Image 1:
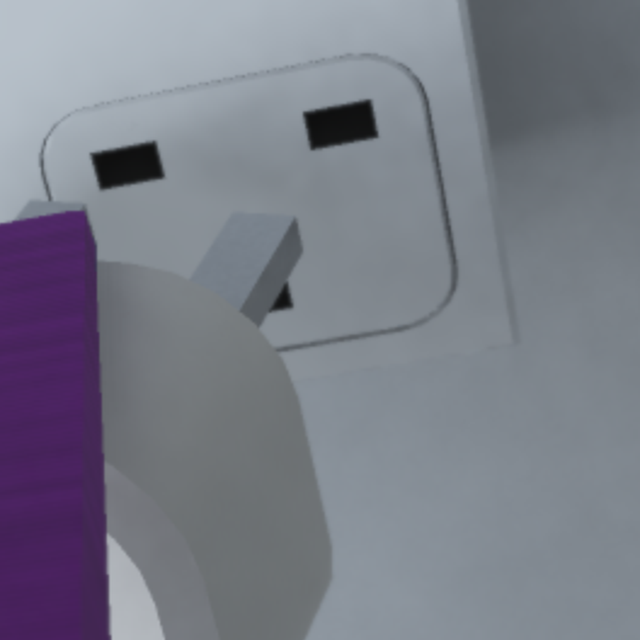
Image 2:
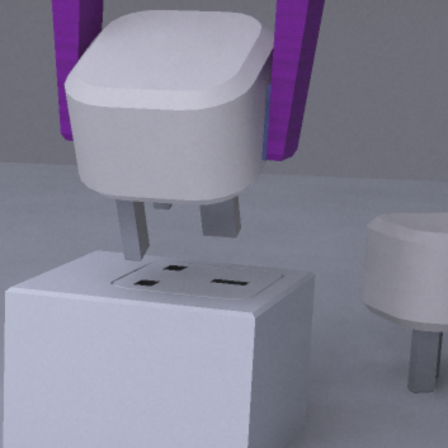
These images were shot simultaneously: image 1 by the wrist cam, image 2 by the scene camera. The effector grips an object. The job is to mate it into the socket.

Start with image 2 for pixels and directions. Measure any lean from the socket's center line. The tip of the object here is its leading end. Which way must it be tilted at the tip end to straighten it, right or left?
left
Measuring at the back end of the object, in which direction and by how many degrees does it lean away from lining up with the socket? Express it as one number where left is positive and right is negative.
+8°
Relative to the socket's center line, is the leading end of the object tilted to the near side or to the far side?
far side
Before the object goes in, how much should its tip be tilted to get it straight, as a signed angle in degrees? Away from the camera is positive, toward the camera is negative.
-23°
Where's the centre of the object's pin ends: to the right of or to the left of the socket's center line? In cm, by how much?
0.25 cm left
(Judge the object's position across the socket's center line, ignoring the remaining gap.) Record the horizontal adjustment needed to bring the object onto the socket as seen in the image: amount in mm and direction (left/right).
2.5 mm right
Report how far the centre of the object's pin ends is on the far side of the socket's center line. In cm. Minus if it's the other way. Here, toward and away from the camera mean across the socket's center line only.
-0.70
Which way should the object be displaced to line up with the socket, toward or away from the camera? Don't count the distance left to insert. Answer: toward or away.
away
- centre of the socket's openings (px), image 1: (251, 221)
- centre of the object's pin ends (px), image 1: (183, 301)
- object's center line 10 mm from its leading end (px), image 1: (143, 364)
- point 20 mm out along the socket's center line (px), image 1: (264, 338)
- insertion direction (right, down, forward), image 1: [0.05, -0.47, 0.88]
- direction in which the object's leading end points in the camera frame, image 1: [0.45, -0.49, 0.74]
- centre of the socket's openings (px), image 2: (199, 279)
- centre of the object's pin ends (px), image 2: (191, 231)
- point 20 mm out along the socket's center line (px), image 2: (203, 194)
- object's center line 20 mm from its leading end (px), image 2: (182, 154)
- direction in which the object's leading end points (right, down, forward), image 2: [0.10, 0.77, 0.63]
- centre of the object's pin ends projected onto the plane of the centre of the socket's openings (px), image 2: (188, 284)
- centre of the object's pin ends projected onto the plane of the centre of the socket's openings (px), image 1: (180, 231)
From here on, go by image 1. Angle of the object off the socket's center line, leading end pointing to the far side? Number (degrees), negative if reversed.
-2
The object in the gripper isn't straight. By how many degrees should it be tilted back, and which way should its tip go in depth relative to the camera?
2°, tip away from the camera
